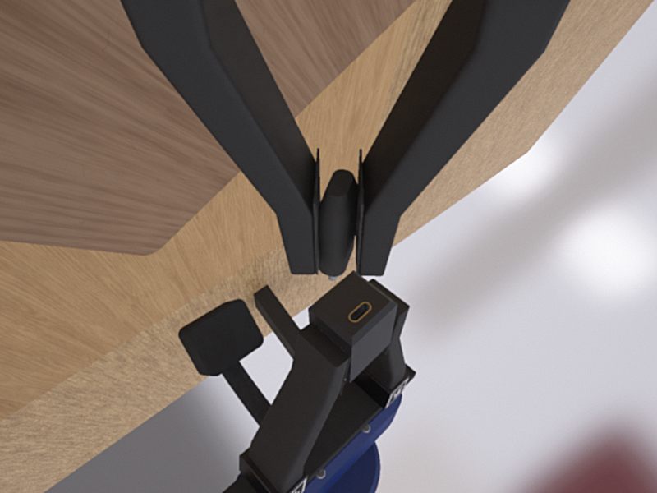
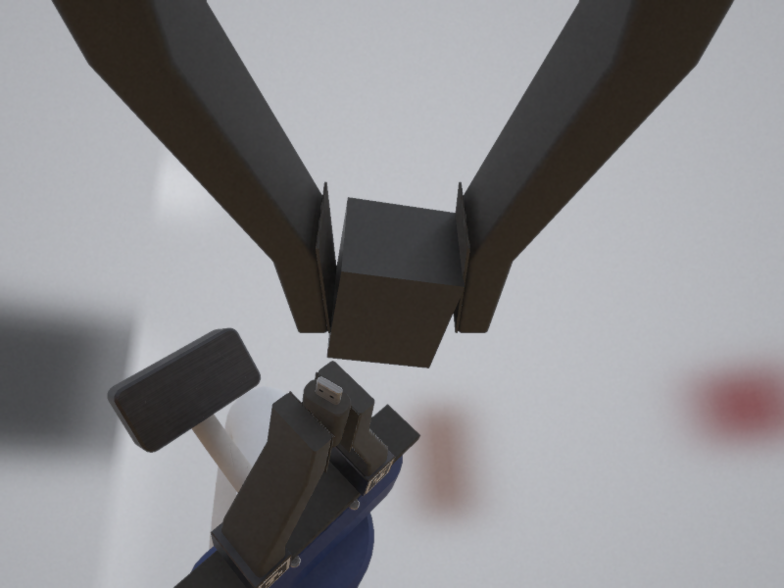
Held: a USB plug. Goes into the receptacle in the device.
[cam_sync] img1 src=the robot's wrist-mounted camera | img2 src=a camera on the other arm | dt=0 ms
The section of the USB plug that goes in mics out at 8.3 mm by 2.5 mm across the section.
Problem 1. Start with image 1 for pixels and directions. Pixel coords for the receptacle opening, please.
[360, 312]
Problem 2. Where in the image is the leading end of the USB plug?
[335, 270]
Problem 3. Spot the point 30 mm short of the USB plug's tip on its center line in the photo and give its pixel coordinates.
[339, 202]
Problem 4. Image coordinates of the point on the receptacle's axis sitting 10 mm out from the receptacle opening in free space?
[361, 296]
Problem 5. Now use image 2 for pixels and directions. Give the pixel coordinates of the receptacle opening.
[374, 316]
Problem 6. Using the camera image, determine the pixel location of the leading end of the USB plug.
[329, 385]
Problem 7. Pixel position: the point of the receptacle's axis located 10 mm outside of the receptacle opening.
[368, 338]
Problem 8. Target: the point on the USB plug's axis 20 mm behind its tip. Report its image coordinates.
[323, 415]
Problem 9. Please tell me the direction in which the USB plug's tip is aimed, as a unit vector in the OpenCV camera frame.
[0.18, -0.61, -0.77]
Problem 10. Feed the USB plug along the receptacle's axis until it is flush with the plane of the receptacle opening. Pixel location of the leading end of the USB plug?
[341, 325]
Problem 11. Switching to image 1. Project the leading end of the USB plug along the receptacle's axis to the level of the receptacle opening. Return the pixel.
[335, 319]
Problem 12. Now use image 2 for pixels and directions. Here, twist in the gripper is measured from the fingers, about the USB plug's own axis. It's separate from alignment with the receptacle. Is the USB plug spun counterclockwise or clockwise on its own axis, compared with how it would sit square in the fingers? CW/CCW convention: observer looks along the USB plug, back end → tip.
clockwise
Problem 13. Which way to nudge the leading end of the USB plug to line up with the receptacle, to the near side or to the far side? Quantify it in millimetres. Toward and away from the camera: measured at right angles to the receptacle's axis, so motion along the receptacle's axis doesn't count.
far side, 5.4 mm
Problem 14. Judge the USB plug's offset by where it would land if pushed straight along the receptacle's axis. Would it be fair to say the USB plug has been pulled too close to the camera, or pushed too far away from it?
pulled
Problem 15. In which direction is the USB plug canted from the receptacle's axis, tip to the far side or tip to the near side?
near side
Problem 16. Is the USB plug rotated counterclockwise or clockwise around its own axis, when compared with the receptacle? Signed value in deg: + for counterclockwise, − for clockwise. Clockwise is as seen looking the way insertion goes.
+27
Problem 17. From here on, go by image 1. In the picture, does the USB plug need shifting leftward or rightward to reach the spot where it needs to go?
It needs shifting rightward.
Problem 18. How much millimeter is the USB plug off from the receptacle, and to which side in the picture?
8.7 mm to the left
